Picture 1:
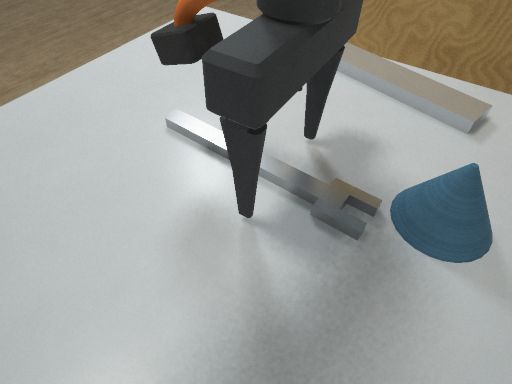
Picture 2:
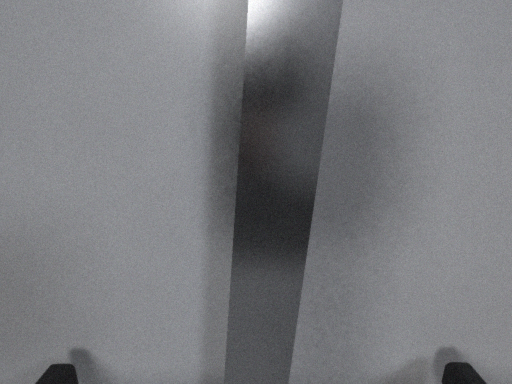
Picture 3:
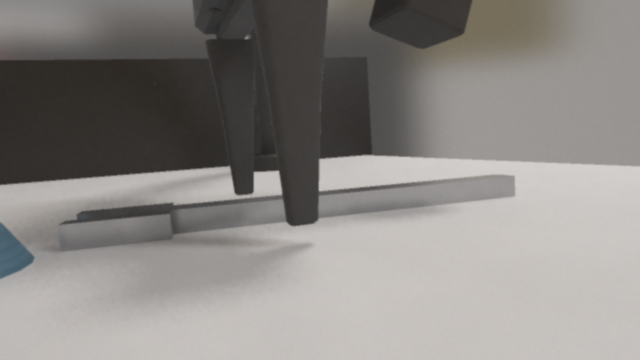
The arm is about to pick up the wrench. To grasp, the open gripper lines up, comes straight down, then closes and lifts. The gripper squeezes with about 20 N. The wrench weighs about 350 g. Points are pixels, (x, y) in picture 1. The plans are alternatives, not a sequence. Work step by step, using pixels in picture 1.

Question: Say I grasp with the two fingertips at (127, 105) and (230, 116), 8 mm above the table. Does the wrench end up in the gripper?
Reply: Way in: clear.
The fingers overlap it by 2 mm from their tips.
They only catch its edge, so the first finger pushes it aside.
Answer: No

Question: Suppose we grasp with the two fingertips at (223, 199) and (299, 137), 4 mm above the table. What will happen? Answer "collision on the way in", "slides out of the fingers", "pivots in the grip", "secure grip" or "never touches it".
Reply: Way in: clear.
The fingers overlap it by 6 mm from their tips.
Width at the pads: 17 mm
Once gripped, the pads press on it head-on.
Weight: about 350 g
Center of mass: (266, 166), 3 mm horizontally from the middle of where it's gripped
The pads can hold that.
Answer: secure grip
